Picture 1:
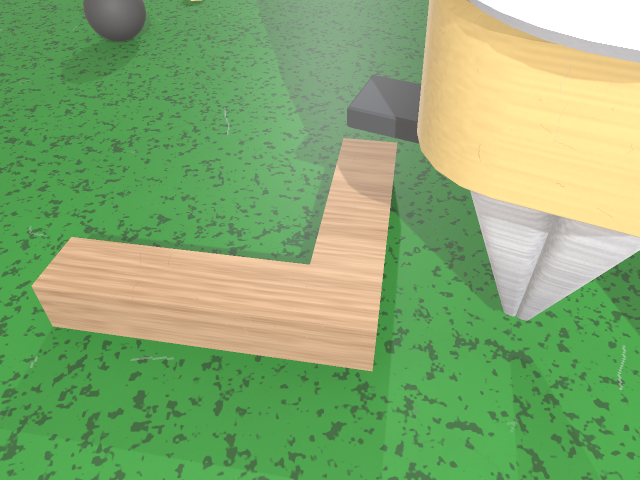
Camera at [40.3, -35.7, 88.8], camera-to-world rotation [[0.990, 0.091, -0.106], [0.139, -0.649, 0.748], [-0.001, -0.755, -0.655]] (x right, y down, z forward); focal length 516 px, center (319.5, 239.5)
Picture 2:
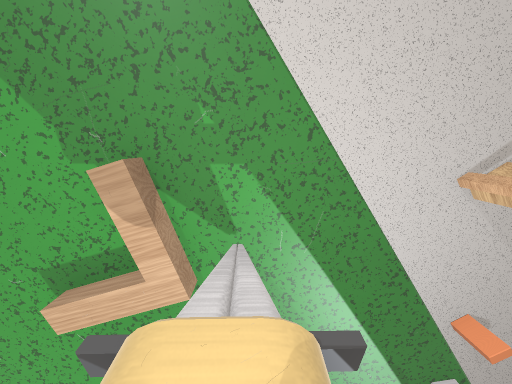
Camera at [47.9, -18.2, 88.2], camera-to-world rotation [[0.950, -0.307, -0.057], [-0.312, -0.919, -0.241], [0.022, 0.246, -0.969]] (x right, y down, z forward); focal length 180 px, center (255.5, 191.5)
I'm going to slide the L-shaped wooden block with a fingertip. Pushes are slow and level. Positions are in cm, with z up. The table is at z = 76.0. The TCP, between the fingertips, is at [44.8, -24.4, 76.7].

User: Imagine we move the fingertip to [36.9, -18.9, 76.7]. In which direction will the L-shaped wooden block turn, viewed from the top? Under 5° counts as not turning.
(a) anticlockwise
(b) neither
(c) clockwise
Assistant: a

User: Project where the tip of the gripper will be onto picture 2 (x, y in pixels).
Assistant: [97, 209]

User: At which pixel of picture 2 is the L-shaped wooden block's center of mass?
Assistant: [132, 264]
